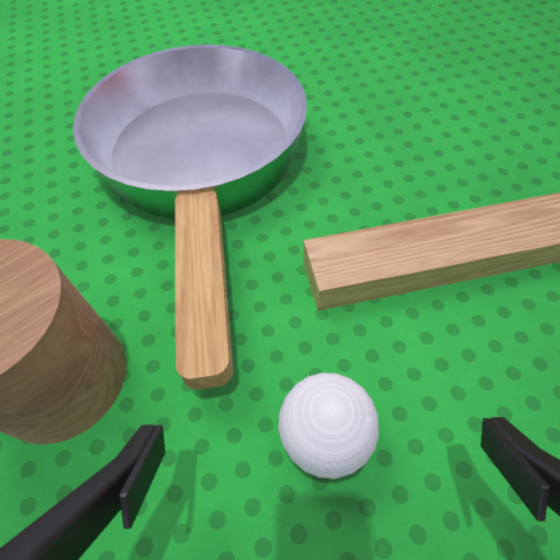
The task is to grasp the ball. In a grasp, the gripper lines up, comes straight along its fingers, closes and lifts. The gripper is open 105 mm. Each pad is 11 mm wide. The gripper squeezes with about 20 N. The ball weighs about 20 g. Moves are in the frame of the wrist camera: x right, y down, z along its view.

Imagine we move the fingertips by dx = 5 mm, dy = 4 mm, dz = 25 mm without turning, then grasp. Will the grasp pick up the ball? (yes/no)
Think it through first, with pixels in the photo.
Open fingertips: [194, 424] and [462, 419]
Their height above the table: 24 mm
Way in: clear.
The fingers overlap it by 17 mm from their tips.
Width at the pads: 38 mm
Once gripped, the pads press on it about 15° from head-on.
Weight: about 20 g
Center of mass: [328, 423]
The pads can hold that.
Answer: yes
